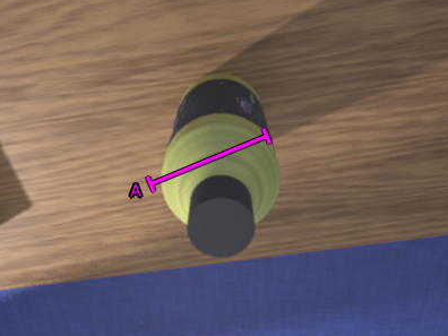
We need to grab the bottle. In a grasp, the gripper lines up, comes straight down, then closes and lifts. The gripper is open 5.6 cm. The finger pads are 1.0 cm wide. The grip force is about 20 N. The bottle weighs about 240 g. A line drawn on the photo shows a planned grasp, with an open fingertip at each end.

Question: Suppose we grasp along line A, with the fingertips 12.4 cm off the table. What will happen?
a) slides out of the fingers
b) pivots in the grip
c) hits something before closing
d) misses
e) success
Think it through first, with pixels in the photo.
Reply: Open fingertips: (150, 184) and (266, 136)
Way in: clear.
The fingers overlap it by 2.9 cm from their tips.
They meet a corner or a slope.
That's too steep for friction to hold.
Answer: a
